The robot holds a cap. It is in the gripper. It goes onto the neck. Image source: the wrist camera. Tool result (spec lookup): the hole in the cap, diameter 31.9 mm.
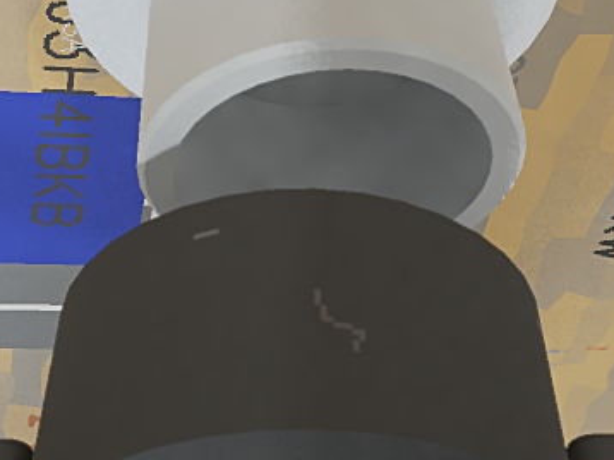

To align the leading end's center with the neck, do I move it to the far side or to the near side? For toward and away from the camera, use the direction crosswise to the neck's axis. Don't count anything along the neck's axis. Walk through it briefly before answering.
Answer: Leading end at (299, 336), neck at (333, 173)
Gap along the axis ≈ 9.5 mm
Pushed straight on, it lands at (293, 219)
Its miss has a component of 43.4 px to the far side
Scale that way ≈ 7.26 px/mm
Offset = 43.4 / 7.26 = 6.0 mm
Answer: Near side
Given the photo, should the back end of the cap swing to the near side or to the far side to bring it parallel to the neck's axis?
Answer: Far side
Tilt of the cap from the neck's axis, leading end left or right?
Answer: Right
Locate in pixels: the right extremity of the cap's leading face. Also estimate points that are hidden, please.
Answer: (537, 328)
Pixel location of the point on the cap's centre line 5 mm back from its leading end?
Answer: (300, 405)
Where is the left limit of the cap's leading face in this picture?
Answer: (64, 344)
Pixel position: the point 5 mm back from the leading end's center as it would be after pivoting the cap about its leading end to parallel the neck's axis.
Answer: (303, 408)
